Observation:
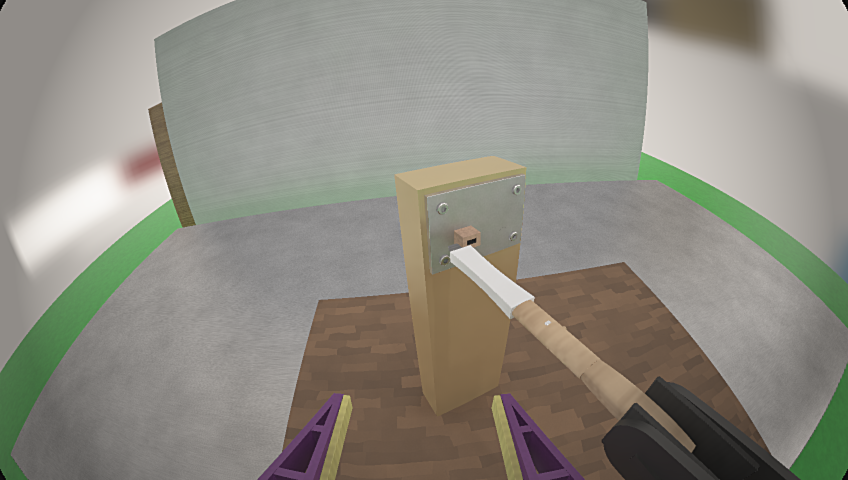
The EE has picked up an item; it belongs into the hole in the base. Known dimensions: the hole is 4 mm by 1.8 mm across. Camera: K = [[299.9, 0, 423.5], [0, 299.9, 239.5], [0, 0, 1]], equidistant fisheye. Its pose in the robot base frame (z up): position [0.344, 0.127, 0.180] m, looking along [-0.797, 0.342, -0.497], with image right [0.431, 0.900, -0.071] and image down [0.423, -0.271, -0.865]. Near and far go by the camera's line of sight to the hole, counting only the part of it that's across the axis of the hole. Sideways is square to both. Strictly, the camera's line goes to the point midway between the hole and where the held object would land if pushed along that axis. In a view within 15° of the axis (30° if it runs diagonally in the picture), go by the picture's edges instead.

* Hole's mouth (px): (471, 241)
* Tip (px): (452, 246)
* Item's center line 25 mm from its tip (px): (494, 282)
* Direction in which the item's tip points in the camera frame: [-0.43, -0.42, 0.80]
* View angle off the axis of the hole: 44°

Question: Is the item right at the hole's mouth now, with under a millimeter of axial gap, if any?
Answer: Yes
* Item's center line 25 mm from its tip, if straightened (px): (494, 282)
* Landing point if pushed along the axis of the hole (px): (452, 246)

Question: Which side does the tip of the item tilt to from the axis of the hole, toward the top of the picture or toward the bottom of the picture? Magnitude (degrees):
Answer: 0°

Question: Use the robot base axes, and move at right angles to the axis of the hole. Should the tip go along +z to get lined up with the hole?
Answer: No

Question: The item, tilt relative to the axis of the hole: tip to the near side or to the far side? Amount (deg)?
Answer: 0°

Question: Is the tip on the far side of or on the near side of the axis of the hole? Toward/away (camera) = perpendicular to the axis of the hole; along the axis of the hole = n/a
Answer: Near side

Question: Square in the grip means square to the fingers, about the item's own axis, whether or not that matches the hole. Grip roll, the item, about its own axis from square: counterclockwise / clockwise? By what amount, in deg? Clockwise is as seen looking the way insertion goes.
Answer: Hard to tell from this view: somewhere between 7° clockwise and 26° counterclockwise. A closer look or another angle would help.

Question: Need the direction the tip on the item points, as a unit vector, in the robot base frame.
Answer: [-1.00, 0.00, 0.00]

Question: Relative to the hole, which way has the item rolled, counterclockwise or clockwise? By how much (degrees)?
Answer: Can't tell exactly from this view: probably between 15° clockwise and 18° counterclockwise. I'd look again from closer, or from another side.

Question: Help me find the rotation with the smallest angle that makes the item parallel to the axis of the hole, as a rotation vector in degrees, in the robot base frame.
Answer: [0, 0, 0]
